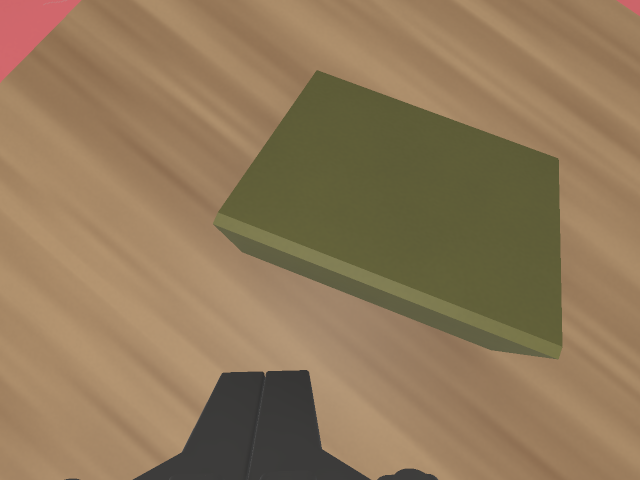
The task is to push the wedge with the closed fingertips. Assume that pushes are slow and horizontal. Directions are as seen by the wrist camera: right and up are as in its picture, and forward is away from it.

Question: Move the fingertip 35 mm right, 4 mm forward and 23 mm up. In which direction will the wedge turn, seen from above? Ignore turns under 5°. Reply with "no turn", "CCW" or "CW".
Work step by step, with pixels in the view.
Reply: The push goes from (266, 395) to (455, 268).
In the view, it goes mostly right.
The center of mass is at (397, 222).
The push's line passes below the center of mass.
Pushing right, below the center of mass, turns it counterclockwise.
Answer: CCW
